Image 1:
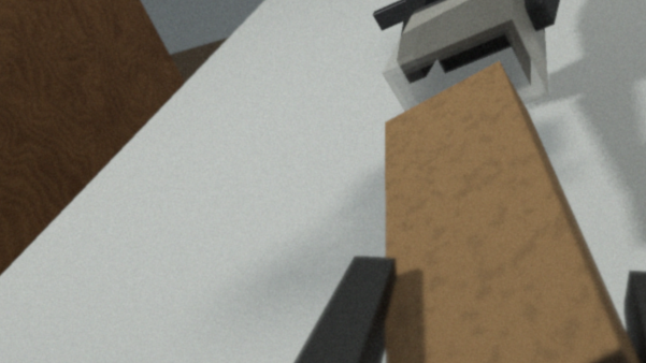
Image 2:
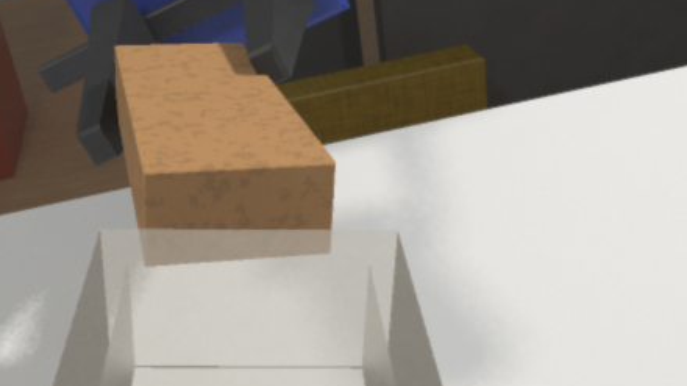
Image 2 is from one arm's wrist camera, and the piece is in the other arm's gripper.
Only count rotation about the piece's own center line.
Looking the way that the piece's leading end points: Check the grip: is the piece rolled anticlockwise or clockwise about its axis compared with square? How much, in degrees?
Anticlockwise, 29°
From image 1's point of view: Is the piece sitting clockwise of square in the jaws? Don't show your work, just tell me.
No
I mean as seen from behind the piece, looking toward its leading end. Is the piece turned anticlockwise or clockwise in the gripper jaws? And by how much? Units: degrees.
Anticlockwise, 29°
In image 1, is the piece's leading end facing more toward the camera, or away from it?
Away
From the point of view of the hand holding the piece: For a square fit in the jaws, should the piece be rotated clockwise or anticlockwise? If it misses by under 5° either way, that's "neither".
Clockwise
